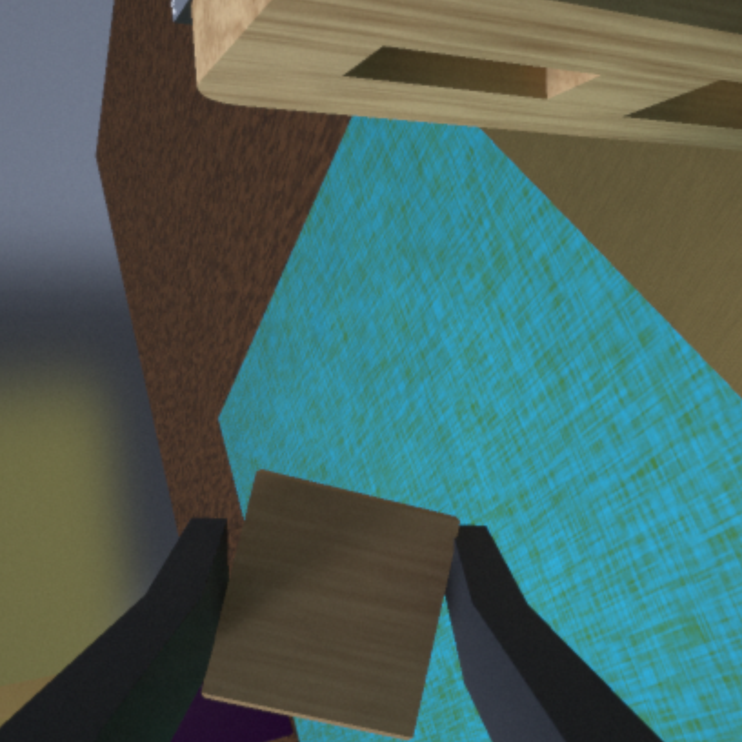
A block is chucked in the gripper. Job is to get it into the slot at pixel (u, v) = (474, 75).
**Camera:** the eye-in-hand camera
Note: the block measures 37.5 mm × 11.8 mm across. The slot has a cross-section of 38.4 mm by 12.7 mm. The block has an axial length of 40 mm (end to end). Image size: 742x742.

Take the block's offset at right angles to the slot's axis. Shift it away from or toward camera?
Toward
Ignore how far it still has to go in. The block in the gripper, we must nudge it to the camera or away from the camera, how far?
To the camera, 16 mm.
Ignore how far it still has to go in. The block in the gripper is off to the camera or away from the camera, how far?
Away from the camera, 16 mm.
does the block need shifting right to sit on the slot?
yes
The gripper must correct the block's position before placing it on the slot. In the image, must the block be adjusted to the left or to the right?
To the right
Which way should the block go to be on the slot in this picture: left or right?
right
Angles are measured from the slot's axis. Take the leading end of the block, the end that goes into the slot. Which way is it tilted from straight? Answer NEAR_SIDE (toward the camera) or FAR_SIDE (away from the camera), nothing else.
FAR_SIDE
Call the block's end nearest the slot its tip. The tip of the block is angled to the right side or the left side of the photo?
It is angled to the right side.
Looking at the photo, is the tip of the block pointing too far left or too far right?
It's pointing too far right.
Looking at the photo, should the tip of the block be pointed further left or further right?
It should be pointed further left.
